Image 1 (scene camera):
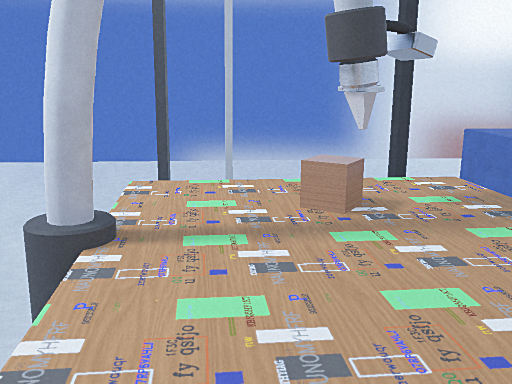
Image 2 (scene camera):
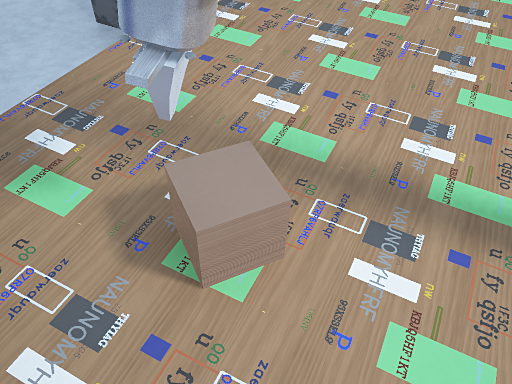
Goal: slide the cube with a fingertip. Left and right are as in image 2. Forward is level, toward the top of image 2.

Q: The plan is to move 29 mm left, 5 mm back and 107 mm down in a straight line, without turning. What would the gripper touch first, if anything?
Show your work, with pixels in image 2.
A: Path of the gripper's tip: (166, 116) to (145, 232)
Height above the table: 101 mm to -6 mm
After 67 mm, a finger hits the cube at (163, 164).
Answer: The cube
